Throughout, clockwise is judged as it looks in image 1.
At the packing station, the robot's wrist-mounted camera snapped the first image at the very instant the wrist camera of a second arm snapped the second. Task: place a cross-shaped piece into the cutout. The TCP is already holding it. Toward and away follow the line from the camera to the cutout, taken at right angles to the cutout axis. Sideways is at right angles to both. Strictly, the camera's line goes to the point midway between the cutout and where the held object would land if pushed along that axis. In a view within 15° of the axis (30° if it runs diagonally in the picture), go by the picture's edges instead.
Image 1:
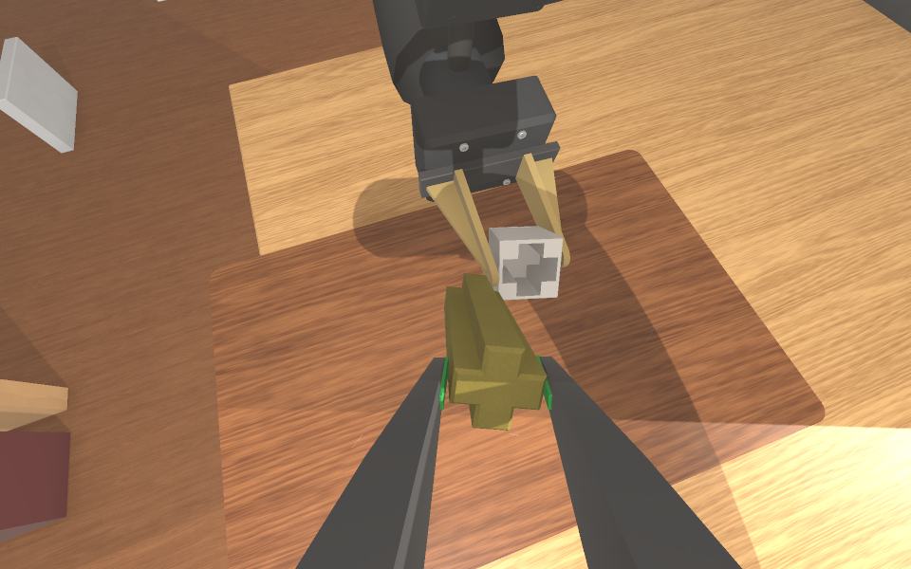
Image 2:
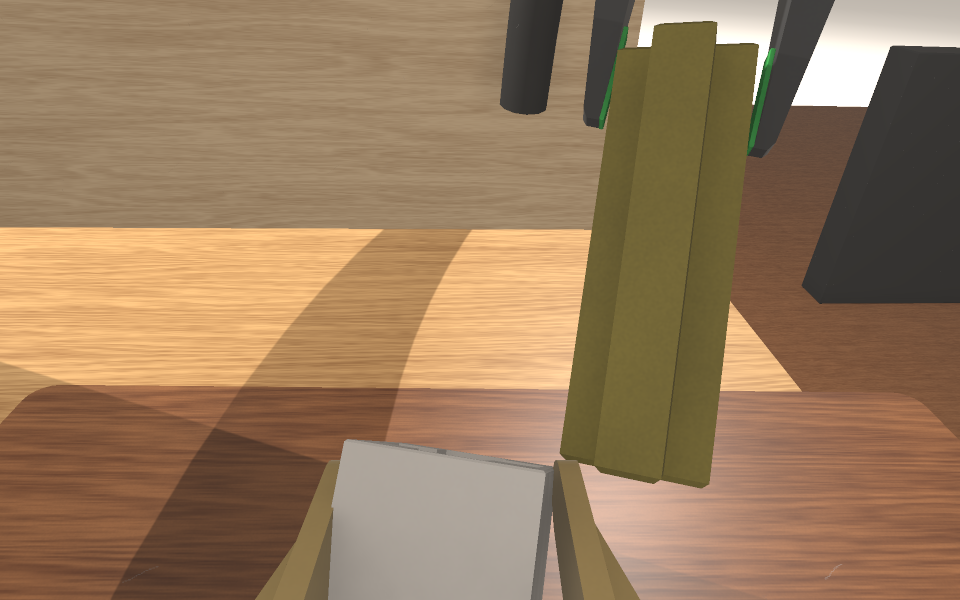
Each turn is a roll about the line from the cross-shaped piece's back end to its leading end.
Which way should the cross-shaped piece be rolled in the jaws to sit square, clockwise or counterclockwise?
counterclockwise
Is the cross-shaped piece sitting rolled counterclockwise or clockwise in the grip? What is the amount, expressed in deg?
clockwise, 10°
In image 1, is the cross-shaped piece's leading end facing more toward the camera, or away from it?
away
